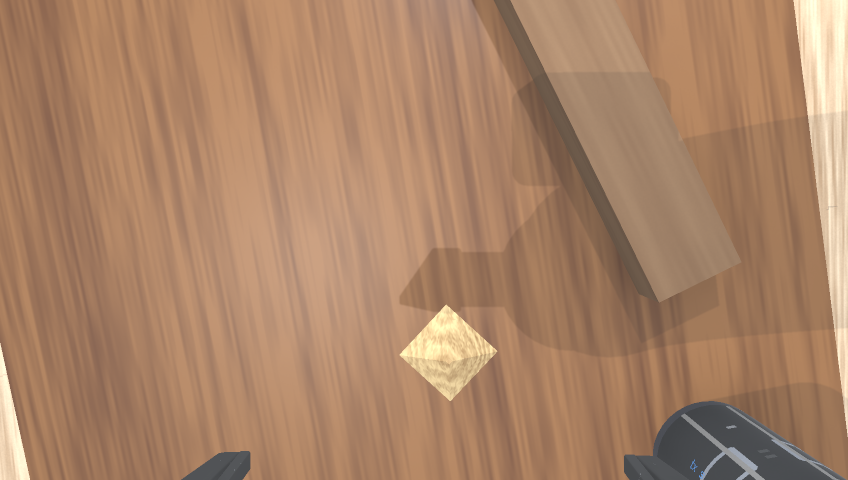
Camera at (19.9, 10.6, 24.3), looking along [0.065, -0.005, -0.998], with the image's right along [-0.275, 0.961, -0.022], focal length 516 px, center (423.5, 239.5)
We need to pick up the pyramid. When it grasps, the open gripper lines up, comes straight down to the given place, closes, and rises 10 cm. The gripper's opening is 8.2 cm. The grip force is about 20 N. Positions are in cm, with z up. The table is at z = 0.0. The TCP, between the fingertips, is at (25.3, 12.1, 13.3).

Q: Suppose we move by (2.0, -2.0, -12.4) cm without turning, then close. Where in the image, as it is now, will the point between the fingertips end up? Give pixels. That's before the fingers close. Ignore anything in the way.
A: (382, 358)

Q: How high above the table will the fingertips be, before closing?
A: 0.9 cm

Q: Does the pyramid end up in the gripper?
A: No.

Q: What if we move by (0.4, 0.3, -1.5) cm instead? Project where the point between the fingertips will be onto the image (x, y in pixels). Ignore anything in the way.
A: (442, 447)

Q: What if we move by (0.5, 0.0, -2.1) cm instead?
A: (430, 441)

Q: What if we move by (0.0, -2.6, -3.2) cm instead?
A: (346, 379)
